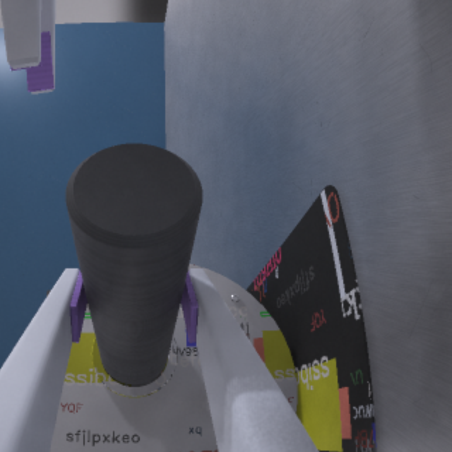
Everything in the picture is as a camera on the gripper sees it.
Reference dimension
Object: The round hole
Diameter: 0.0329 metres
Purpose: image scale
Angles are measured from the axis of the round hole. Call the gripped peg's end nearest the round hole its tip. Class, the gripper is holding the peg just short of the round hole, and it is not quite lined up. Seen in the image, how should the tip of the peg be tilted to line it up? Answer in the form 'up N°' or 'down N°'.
up 6.9°
